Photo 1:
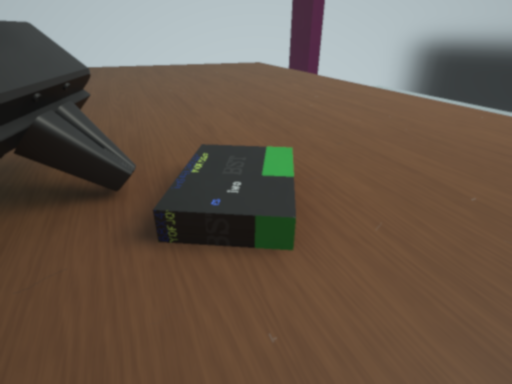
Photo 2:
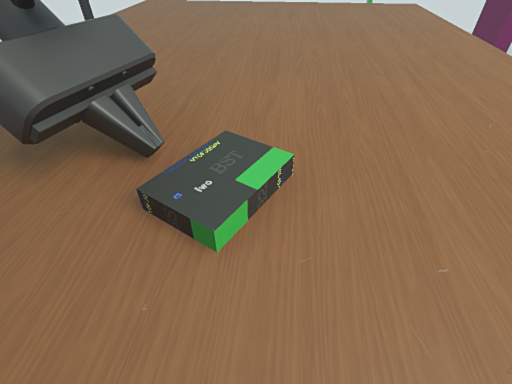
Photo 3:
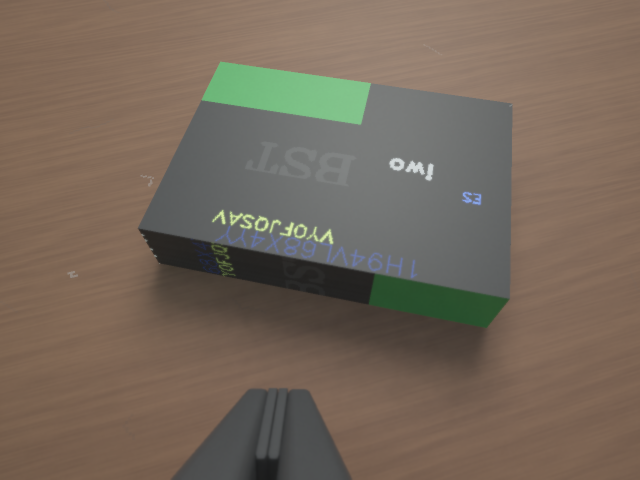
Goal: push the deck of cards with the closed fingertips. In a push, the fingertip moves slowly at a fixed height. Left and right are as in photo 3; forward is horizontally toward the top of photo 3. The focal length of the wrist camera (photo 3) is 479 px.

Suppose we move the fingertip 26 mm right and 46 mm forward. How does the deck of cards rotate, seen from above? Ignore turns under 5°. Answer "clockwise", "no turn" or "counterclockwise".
counterclockwise
